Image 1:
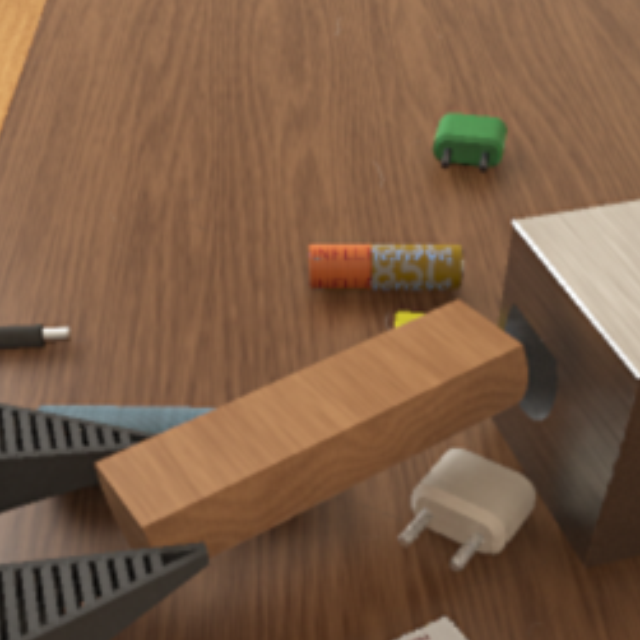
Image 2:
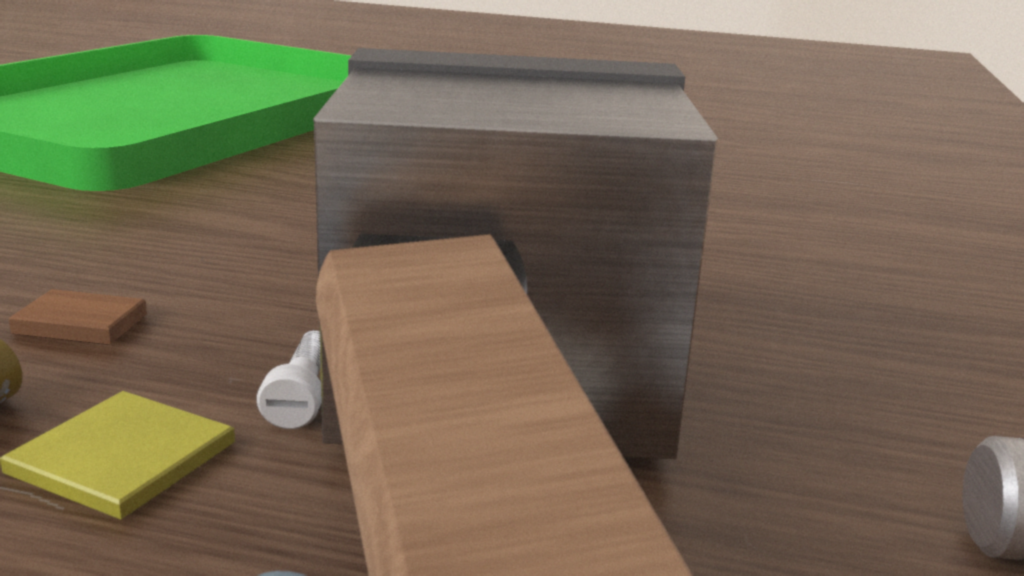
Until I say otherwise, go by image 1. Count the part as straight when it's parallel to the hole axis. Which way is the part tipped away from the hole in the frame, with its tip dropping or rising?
rising

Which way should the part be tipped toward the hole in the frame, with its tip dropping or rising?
dropping

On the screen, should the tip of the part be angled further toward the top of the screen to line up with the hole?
No

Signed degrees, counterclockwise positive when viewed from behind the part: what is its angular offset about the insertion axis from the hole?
+3

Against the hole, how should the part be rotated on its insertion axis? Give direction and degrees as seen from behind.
Clockwise 3°

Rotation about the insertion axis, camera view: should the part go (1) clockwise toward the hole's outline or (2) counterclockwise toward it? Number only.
1

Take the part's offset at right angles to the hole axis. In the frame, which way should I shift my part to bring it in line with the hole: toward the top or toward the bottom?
bottom

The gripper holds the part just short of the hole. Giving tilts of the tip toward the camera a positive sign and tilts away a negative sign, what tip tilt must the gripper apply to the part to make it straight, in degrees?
+9°

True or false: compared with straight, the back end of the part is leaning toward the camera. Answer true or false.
true

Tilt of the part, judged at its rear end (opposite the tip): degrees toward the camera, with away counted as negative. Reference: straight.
9°
